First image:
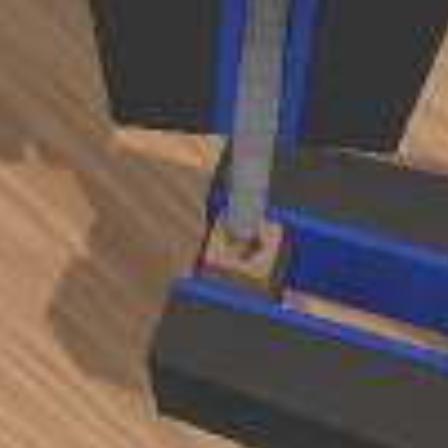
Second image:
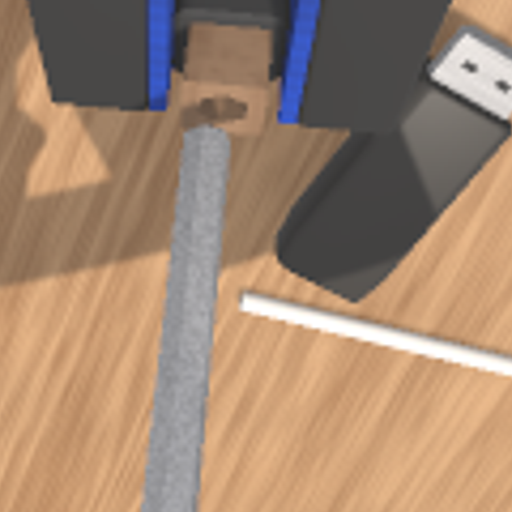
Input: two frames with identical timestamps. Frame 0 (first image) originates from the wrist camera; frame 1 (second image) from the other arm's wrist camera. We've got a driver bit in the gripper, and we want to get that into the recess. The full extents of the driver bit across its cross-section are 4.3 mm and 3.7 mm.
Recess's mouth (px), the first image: (243, 242)
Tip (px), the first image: (245, 225)
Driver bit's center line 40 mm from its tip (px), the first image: (262, 60)
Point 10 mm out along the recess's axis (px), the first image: (246, 209)
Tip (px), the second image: (207, 135)
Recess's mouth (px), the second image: (223, 109)
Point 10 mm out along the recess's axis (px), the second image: (213, 211)
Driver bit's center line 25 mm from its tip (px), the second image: (178, 424)
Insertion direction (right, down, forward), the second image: [0.06, -0.78, 0.63]
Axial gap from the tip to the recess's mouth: 3 mm
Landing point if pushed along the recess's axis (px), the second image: (210, 109)
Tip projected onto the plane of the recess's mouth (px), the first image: (244, 234)
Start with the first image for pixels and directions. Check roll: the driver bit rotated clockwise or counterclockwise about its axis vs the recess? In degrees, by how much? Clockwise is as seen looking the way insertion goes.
Hard to tell from this view: probably between 3° clockwise and 27° counterclockwise. A closer look or another angle would help.
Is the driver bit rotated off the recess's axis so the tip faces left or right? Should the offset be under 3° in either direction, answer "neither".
neither
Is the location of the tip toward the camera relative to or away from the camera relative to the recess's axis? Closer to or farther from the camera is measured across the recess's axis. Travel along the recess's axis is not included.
Away
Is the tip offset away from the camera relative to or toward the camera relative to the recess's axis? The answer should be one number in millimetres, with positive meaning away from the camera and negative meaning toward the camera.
1
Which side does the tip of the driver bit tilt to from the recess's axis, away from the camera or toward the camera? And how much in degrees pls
0°
